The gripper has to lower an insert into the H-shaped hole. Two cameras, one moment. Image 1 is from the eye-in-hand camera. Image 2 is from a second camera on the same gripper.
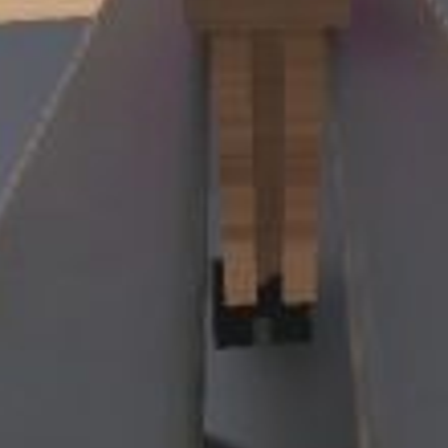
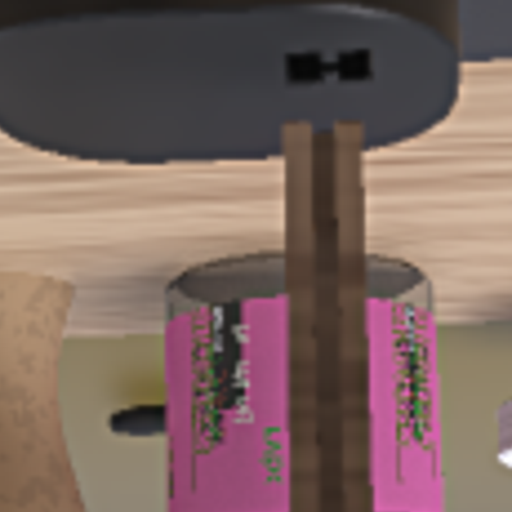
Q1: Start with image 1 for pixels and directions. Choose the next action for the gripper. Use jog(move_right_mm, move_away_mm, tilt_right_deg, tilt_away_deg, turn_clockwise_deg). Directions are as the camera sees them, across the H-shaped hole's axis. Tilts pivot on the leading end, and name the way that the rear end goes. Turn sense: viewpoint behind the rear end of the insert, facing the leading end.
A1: jog(-0.8, 0.0, -1, 5, -2)
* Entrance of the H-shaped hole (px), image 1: (260, 299)
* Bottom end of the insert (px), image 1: (269, 262)
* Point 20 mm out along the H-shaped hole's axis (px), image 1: (255, 185)
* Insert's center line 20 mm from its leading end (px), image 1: (267, 160)
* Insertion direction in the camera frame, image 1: [0.01, 0.64, 0.77]
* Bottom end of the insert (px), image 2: (323, 135)
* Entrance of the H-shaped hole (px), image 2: (329, 68)
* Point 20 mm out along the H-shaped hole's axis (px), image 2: (336, 267)
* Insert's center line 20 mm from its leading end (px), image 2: (327, 333)
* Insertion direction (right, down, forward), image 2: [-0.04, -0.98, 0.17]
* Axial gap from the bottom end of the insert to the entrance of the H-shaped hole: 6.8 mm
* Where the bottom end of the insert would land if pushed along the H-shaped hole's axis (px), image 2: (320, 68)
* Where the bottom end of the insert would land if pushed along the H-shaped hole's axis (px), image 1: (270, 299)

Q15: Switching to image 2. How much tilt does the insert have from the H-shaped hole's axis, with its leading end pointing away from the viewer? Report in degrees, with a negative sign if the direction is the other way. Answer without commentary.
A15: 5

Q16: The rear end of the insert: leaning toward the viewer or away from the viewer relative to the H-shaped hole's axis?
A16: Toward
